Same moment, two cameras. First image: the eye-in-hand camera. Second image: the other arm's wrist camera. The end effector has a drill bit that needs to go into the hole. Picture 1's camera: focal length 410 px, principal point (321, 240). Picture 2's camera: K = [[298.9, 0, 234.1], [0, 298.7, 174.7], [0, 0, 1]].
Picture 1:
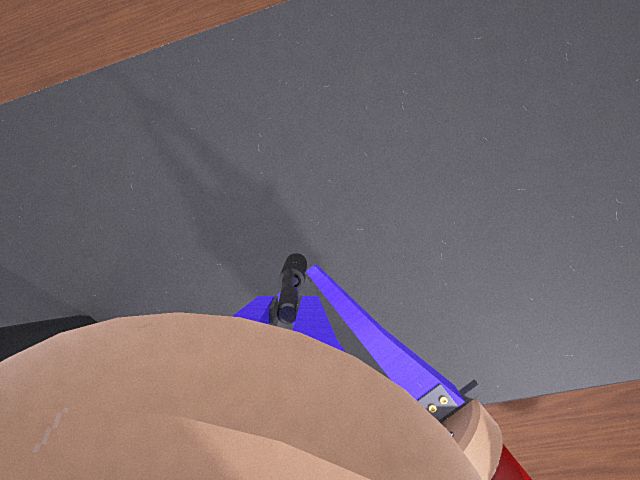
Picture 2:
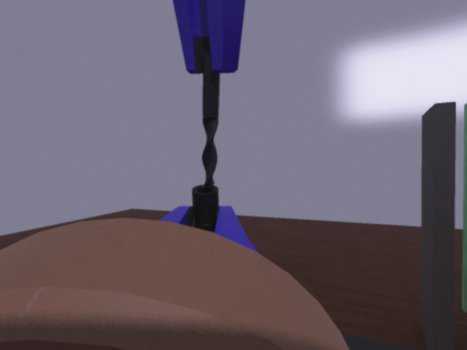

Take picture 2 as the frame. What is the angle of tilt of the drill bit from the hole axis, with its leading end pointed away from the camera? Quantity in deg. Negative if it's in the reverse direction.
1
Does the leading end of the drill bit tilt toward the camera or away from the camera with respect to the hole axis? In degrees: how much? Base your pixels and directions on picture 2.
Away, 1°
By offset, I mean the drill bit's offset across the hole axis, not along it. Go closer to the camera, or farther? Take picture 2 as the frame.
Closer.
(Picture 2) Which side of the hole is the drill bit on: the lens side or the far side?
the far side
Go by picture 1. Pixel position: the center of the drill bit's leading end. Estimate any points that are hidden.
(291, 276)
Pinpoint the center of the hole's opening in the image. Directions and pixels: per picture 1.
(291, 281)
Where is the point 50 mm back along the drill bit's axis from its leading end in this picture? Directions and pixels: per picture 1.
(288, 299)
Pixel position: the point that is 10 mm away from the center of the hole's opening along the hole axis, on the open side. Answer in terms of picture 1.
(290, 285)
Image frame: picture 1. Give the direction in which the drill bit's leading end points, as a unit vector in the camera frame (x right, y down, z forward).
[-0.05, -0.13, 0.99]
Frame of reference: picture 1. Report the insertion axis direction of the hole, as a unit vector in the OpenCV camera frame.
[-0.01, -0.14, 0.99]
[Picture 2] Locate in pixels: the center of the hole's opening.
(205, 189)
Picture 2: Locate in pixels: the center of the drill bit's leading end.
(209, 184)
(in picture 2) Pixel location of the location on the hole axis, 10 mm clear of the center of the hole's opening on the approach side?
(204, 173)
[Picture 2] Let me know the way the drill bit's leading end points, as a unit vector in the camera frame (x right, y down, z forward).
[-0.05, 0.94, 0.35]
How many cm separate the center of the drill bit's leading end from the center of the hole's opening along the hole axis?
0.18 cm
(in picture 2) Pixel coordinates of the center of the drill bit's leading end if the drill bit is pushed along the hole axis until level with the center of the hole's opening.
(209, 187)
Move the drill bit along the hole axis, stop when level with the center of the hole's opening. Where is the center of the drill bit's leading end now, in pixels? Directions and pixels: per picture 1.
(291, 276)
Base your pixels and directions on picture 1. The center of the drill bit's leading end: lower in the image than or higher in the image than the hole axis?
Higher
